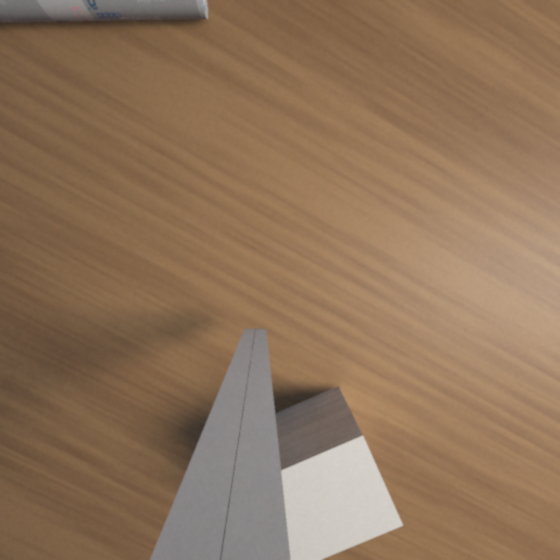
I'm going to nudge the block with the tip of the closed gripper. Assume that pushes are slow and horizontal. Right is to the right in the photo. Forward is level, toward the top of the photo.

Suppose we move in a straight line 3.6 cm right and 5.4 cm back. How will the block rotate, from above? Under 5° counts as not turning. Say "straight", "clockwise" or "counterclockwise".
clockwise

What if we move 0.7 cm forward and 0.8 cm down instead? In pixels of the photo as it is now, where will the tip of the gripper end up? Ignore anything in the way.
(257, 315)

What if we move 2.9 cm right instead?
(317, 332)

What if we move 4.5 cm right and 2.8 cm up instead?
(373, 356)

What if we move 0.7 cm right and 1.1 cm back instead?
(271, 354)
